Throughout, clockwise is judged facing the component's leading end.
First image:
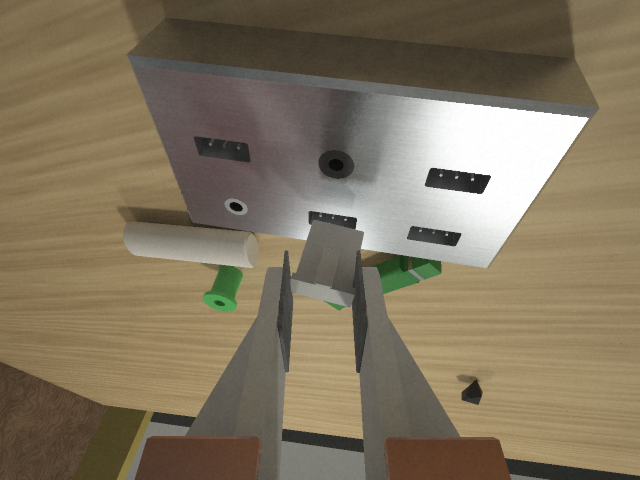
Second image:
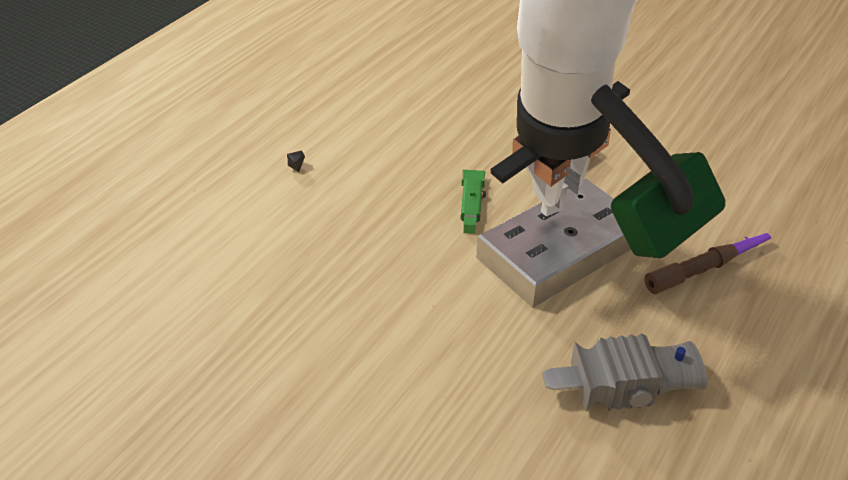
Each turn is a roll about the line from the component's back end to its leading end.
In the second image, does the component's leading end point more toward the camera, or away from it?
Away

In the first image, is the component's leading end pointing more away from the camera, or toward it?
Away
